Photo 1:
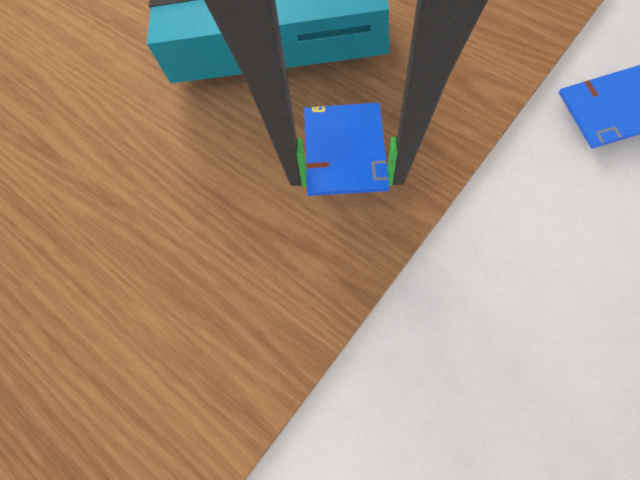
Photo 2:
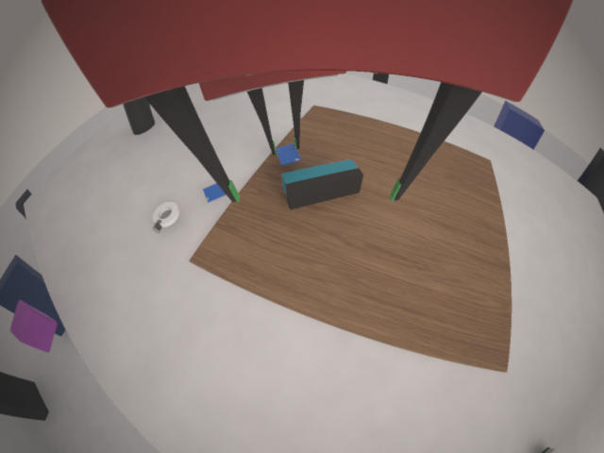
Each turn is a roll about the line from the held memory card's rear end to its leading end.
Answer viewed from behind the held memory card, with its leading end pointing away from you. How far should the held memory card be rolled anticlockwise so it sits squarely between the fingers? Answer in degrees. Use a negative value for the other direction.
0
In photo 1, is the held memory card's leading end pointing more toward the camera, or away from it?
Away
